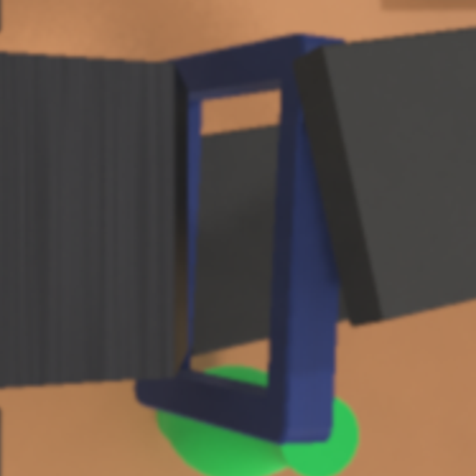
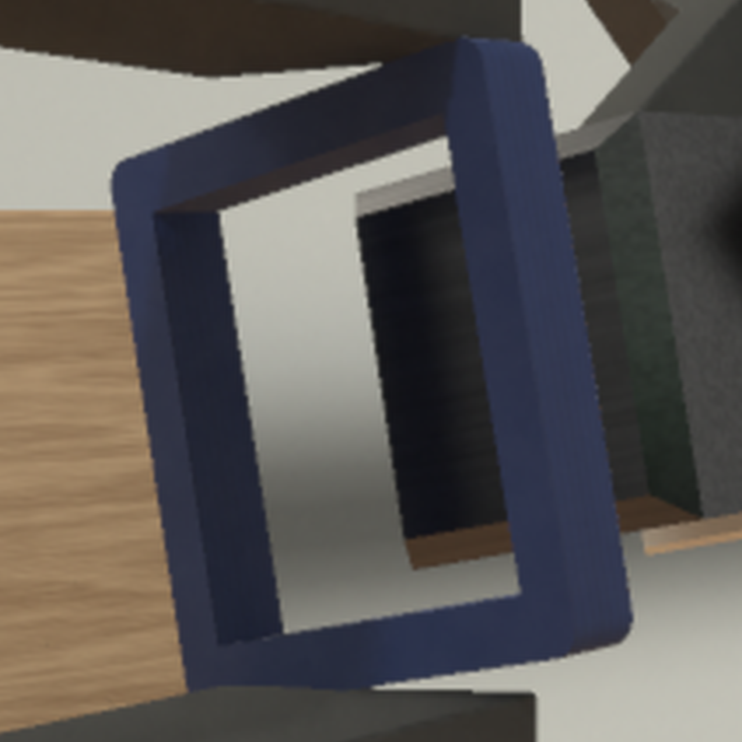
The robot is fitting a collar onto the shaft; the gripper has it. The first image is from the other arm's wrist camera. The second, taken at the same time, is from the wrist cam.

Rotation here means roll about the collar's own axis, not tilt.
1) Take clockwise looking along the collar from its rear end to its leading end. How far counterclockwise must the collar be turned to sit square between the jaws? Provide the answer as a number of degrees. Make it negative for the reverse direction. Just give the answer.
-8.4
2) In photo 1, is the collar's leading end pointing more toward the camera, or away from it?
toward
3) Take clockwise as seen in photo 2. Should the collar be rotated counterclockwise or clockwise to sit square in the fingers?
clockwise
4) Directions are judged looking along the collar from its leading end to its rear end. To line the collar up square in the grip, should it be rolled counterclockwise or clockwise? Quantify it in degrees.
counterclockwise, 8.4°
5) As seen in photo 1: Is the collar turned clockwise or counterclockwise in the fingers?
clockwise
